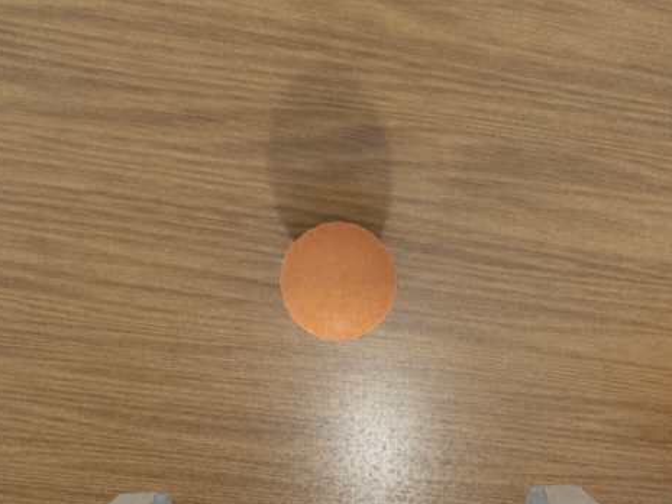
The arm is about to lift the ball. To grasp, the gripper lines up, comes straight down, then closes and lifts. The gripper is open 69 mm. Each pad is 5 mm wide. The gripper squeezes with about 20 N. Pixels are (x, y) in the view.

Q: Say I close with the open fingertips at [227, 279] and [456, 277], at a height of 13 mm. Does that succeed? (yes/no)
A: yes
